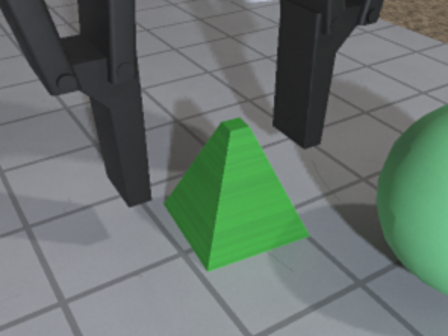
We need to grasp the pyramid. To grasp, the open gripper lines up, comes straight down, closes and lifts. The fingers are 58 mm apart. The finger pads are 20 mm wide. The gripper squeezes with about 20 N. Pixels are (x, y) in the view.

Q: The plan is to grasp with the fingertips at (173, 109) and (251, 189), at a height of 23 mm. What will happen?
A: It's held firmly, and lifts cleanly.
